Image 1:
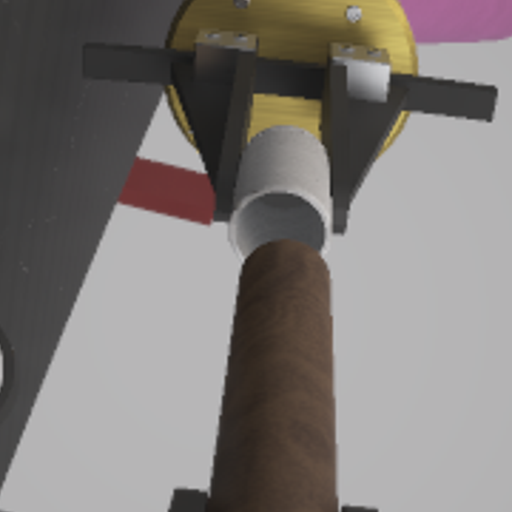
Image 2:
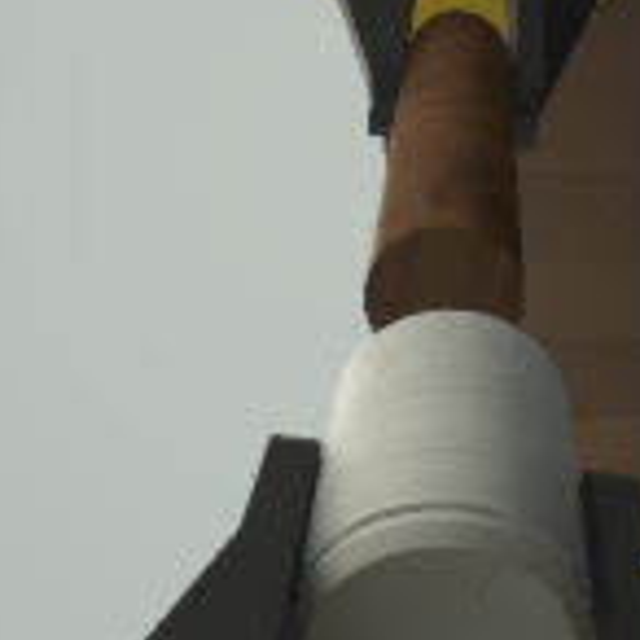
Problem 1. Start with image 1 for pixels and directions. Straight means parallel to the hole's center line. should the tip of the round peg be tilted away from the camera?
no

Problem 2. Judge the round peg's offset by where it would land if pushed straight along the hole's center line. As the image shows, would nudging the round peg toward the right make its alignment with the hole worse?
Yes

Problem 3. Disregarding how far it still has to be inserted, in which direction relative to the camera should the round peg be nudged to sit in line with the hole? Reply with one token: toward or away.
away

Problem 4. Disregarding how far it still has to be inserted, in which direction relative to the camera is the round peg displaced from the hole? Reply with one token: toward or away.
toward
